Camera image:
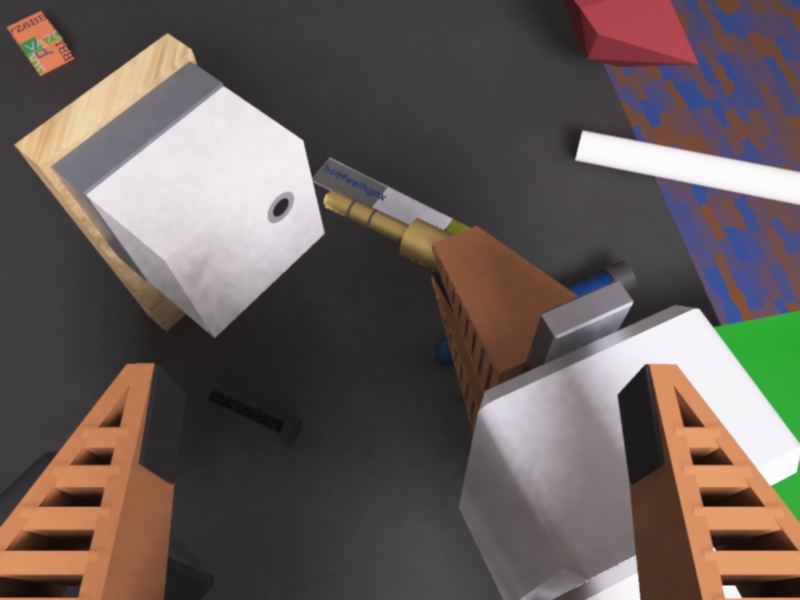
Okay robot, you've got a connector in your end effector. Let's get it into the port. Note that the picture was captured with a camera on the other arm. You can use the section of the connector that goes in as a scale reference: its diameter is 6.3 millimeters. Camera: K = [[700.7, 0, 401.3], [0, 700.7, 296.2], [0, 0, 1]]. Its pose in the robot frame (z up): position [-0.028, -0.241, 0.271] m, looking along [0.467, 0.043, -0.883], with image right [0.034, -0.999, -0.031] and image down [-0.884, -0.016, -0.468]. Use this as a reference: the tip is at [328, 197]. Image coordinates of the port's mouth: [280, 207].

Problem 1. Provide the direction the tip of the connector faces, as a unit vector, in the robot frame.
[0.48, 0.88, 0.00]

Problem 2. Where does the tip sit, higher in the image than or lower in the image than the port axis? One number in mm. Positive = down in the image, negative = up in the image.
-11.3

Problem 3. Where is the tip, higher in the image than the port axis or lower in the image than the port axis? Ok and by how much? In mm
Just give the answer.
higher, 11.3 mm

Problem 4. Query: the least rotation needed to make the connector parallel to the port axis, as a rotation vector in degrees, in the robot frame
[0, 0, -10]

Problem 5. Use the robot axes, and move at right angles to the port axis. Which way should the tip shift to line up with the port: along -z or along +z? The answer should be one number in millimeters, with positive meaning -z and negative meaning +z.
-1.3

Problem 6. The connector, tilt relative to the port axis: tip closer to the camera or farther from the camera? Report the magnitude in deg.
closer, 4°

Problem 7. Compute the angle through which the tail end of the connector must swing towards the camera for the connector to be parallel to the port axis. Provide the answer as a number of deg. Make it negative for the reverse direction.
4

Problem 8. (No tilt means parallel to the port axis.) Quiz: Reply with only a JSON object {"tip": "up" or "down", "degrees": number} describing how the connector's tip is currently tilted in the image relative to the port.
{"tip": "down", "degrees": 9}

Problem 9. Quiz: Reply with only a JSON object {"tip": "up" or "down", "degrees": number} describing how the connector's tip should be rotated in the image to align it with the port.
{"tip": "up", "degrees": 9}

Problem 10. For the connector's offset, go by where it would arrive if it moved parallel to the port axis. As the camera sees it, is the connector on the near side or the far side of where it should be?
the far side

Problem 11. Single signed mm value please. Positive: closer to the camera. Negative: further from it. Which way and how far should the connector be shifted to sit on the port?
6.2

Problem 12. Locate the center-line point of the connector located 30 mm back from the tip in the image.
[409, 236]

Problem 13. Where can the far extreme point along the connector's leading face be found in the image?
[330, 199]

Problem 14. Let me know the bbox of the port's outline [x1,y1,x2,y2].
[273, 198, 288, 216]

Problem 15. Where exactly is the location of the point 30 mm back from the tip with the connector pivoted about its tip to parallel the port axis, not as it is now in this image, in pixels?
[400, 248]

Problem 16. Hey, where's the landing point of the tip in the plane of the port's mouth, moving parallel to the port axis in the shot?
[309, 184]

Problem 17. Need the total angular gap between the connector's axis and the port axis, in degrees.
10°
